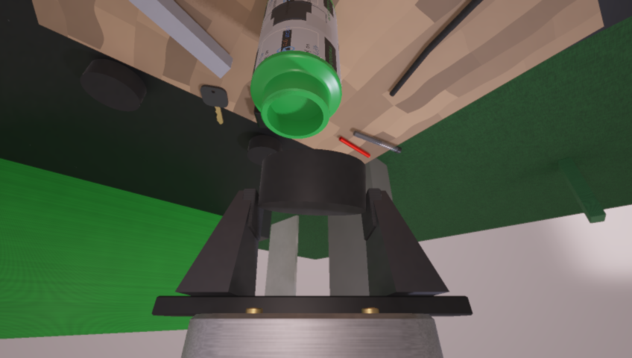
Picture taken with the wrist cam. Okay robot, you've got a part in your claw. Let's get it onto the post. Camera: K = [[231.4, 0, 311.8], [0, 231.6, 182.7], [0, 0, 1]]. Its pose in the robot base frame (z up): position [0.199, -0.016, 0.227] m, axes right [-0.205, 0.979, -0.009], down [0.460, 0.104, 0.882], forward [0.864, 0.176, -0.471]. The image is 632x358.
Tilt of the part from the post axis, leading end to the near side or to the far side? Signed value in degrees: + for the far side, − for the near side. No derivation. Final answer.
-15
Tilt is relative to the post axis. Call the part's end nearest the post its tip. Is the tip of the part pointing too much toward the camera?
Yes
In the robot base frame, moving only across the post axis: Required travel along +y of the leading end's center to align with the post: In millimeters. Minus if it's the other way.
-8.7
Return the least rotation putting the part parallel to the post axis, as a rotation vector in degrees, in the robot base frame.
[1, -15, 0]
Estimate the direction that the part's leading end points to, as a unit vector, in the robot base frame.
[-0.25, -0.01, -0.97]
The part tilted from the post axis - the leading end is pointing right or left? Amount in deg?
1 deg right
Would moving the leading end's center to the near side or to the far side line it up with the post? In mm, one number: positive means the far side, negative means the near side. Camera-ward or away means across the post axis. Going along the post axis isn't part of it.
15.1
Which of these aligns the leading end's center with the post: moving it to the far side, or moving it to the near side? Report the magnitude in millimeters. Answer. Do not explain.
15.1 mm to the far side
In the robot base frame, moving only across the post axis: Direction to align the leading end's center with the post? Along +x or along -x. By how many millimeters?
16.6 mm +x
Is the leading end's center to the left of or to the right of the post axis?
right
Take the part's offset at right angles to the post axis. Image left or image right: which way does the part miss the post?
Image right
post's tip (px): (295, 117)
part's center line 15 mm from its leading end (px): (312, 198)
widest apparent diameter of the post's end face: 66 px
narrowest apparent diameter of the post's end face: 47 px
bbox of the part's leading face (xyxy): [262, 148, 365, 180]
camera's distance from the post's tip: 15.3 cm
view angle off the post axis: 46 deg
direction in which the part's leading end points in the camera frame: [0.05, -0.97, 0.23]
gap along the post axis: 46.0 mm
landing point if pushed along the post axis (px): (314, 99)
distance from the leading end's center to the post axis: 18.7 mm
